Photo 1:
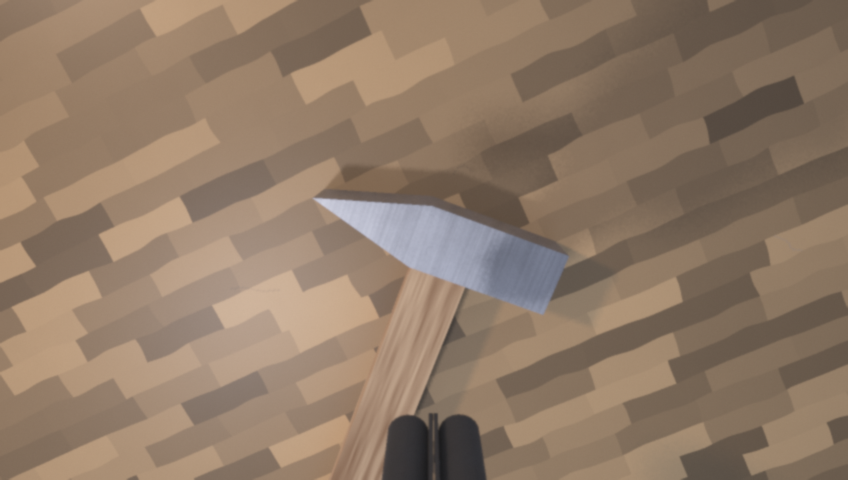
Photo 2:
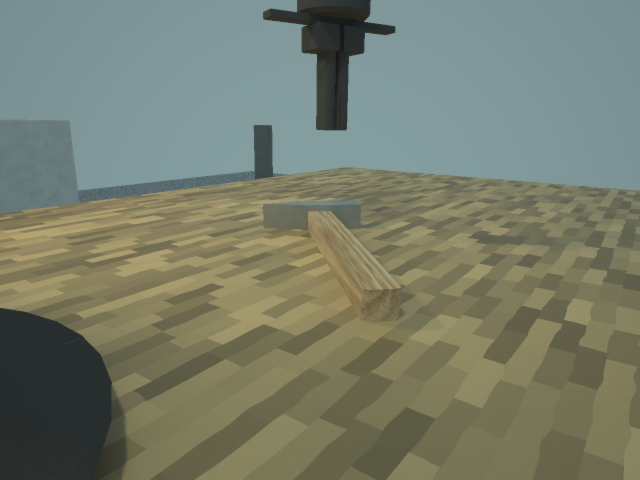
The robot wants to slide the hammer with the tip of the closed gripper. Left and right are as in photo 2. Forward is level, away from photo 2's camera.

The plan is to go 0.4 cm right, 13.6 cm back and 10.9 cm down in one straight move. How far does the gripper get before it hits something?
About 12.9 cm
